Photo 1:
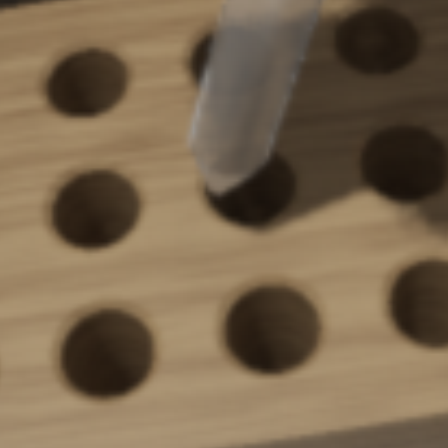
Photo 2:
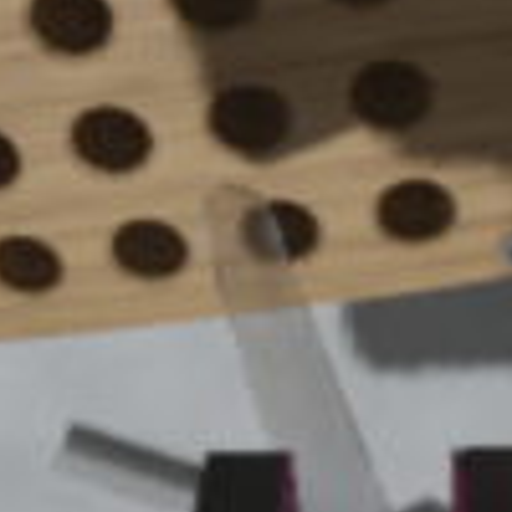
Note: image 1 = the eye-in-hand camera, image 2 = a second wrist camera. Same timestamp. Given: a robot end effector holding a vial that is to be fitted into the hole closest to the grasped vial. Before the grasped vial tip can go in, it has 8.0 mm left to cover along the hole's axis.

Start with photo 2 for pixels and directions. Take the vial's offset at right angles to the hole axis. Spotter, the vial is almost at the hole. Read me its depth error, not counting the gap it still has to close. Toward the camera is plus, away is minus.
-6 mm
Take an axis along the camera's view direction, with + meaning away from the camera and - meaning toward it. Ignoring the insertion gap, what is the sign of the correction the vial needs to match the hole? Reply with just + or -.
-
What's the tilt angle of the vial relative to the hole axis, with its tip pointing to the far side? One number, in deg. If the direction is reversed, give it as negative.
+9
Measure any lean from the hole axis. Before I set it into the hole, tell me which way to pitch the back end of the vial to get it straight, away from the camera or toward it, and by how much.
Away from the camera by 9°
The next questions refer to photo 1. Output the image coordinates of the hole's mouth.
(249, 181)
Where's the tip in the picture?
(217, 185)
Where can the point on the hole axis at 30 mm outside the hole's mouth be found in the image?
(228, 34)
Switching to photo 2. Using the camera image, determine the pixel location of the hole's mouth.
(248, 123)
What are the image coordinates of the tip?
(224, 188)
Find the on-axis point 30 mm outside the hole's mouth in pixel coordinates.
(230, 260)
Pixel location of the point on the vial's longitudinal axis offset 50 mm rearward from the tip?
(305, 418)
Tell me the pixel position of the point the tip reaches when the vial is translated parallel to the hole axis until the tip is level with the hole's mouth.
(229, 154)
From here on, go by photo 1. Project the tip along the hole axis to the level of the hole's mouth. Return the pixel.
(223, 217)
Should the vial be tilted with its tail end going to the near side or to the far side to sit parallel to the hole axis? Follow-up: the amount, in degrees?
near side, 3°
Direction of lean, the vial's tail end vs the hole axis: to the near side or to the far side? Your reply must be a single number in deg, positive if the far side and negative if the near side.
+3
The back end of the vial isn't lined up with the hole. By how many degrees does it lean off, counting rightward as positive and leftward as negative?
+16°
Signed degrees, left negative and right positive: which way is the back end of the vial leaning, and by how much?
+16°
